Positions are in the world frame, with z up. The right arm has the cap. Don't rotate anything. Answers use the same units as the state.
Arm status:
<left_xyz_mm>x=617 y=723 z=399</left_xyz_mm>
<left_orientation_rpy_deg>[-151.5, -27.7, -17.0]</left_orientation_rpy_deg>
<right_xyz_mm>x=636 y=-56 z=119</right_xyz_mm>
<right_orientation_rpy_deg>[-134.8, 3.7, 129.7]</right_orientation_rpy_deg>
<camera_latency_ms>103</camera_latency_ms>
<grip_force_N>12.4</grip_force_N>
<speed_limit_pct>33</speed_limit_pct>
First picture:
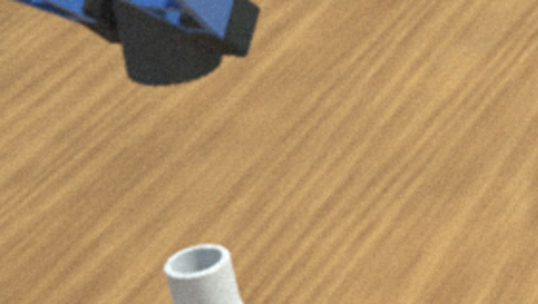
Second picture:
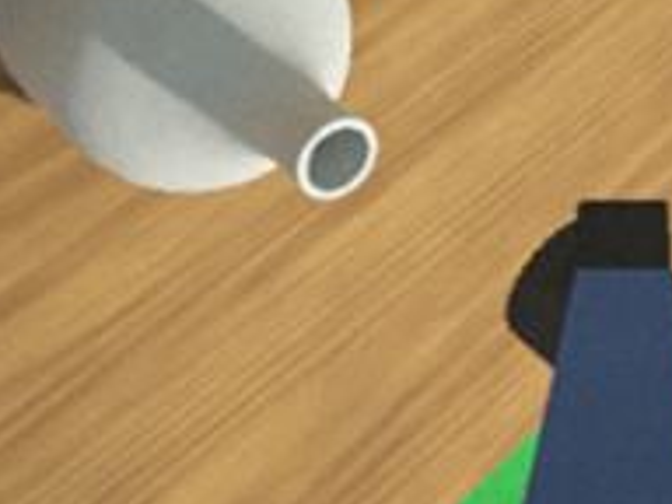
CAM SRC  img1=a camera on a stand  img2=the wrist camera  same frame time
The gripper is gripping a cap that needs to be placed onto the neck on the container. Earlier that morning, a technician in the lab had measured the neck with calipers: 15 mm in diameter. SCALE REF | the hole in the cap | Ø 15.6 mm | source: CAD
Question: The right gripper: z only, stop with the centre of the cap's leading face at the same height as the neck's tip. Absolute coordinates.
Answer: x=636 y=-56 z=74
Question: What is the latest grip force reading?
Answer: 12.4 N
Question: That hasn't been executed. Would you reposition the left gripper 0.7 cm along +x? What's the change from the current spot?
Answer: x=7 y=0 z=0
